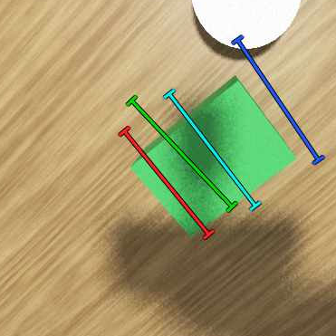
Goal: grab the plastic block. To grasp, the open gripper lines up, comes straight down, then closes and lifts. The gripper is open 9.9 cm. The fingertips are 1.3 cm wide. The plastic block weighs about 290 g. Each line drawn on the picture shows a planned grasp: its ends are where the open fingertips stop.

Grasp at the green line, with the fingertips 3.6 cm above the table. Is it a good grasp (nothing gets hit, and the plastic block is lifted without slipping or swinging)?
Yes
